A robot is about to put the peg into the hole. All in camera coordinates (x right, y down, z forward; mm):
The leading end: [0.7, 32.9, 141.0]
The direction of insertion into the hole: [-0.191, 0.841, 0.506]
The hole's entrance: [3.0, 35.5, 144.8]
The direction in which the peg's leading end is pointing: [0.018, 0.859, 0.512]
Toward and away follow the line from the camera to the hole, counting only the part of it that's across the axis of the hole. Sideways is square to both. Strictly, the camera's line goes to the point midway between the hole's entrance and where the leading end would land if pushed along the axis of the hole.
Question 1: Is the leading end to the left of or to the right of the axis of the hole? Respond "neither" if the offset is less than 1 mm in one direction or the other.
Left
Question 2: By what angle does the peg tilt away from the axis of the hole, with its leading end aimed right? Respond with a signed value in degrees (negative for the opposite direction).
12
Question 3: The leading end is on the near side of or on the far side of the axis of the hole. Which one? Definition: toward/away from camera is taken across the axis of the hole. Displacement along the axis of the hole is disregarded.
Near side
